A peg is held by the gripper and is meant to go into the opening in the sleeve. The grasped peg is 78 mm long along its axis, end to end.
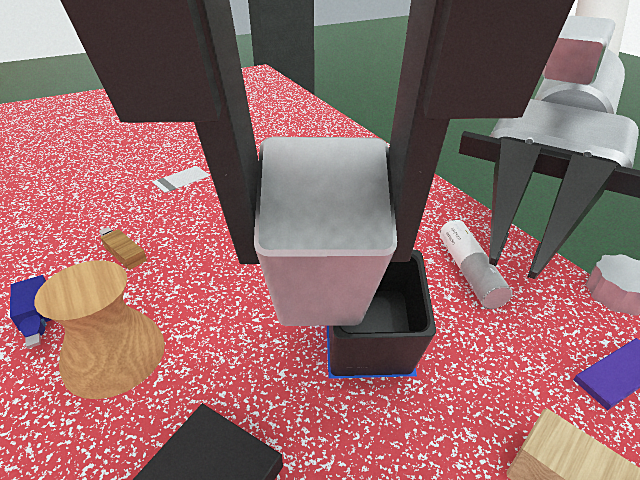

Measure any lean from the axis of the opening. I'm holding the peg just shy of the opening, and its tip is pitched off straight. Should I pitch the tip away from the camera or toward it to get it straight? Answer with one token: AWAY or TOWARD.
TOWARD
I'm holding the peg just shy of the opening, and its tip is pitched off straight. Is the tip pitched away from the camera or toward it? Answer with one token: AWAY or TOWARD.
AWAY
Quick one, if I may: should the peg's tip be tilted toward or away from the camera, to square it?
Toward
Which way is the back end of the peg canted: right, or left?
It's canted right.
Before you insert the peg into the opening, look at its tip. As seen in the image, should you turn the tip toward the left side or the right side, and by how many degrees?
The right side, 2 degrees
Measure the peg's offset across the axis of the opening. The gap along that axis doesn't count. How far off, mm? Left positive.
25.5 mm
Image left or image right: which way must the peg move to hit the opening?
Image right
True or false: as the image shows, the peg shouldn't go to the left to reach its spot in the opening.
True
